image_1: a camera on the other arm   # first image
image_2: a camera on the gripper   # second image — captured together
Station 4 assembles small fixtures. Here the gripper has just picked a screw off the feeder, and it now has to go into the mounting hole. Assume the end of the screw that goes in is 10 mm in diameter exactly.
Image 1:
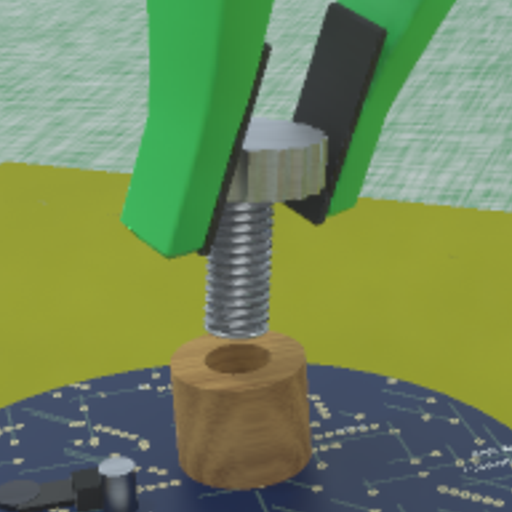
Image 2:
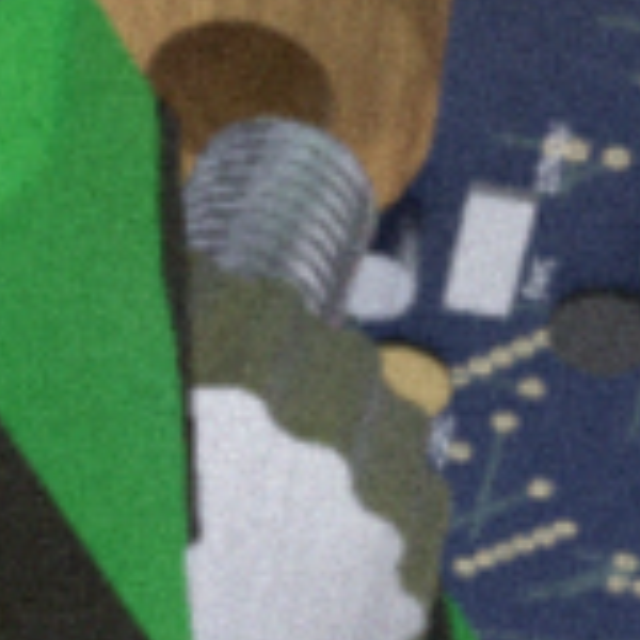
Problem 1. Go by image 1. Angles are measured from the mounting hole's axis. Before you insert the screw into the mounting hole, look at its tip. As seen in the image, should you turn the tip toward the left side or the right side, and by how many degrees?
The right side, 7 degrees
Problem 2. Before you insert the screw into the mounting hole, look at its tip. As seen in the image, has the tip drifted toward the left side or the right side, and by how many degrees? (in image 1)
The left side, 7 degrees
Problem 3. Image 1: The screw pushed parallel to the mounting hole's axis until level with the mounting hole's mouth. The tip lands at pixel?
[239, 368]
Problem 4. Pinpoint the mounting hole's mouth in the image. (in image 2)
[238, 98]
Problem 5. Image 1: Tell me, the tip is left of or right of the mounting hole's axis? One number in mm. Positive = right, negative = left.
+0.1
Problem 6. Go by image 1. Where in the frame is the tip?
[236, 329]
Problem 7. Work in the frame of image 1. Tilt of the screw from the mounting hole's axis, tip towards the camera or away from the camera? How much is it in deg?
7° towards
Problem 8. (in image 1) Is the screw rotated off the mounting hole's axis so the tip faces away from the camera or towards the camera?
towards
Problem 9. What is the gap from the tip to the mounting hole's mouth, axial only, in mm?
6.5
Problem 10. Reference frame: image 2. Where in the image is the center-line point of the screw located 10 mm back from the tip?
[239, 308]
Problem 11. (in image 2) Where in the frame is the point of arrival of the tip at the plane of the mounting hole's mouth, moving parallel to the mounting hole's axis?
[300, 116]
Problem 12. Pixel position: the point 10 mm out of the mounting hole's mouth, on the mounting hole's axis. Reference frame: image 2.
[207, 222]
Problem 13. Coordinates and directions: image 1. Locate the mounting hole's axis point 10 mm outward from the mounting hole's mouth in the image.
[233, 299]
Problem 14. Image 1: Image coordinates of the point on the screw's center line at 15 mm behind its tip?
[240, 233]
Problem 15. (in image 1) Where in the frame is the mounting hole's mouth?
[237, 358]
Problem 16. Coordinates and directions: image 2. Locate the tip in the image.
[283, 196]
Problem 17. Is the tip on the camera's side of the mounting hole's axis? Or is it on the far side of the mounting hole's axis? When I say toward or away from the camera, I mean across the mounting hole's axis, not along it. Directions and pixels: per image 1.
camera's side
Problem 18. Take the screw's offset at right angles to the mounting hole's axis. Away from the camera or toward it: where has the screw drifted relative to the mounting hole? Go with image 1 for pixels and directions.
Toward it
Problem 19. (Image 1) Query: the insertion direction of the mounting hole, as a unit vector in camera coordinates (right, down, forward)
[0.08, 0.92, 0.39]
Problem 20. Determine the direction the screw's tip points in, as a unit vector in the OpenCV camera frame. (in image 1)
[-0.03, 0.96, 0.28]
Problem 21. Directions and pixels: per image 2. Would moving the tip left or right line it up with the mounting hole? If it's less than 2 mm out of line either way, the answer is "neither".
left
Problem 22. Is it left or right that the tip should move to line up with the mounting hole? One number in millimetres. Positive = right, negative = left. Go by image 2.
-3.4
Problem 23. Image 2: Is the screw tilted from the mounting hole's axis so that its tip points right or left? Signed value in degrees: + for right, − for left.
+6
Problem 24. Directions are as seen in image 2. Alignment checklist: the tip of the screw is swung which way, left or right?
right
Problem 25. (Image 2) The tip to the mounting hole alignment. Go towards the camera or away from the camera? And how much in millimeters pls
0.3 mm towards
